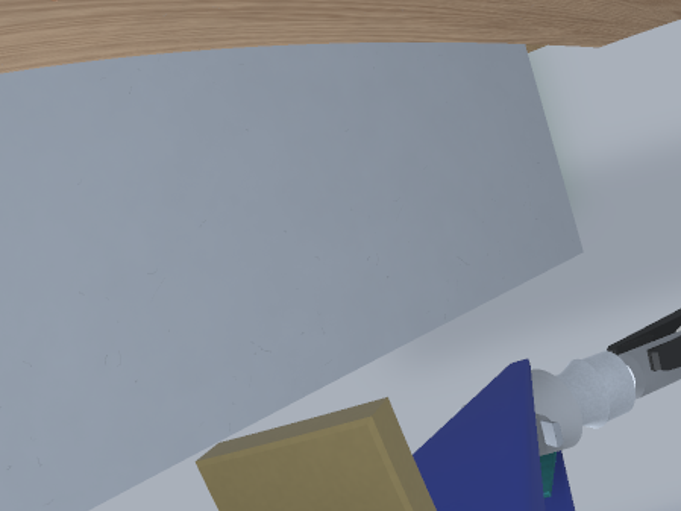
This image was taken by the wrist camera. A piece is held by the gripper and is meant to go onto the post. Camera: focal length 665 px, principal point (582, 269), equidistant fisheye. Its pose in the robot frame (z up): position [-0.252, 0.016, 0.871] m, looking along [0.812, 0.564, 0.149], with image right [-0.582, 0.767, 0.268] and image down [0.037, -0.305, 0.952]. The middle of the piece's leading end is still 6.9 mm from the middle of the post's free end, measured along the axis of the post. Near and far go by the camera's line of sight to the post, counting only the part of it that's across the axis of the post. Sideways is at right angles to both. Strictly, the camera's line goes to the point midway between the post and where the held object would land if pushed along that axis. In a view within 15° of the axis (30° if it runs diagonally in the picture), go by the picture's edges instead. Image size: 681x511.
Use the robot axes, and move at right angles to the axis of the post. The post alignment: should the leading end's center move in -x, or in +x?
+x
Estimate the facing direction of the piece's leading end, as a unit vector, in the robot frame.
[0.00, 1.00, 0.09]
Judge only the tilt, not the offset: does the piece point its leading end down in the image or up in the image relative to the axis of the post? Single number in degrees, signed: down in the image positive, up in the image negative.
0
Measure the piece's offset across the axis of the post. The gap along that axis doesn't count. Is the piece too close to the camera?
Yes.
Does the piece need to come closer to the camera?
No.
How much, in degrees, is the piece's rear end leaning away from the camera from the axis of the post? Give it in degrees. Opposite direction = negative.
0
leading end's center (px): (614, 382)
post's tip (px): (623, 378)
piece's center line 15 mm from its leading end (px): (573, 399)
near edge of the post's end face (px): (633, 374)
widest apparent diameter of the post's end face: 35 px
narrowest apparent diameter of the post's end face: 20 px
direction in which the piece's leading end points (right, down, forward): [0.79, -0.22, 0.58]
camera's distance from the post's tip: 20.3 cm
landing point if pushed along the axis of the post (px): (631, 375)
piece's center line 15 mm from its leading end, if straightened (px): (573, 399)
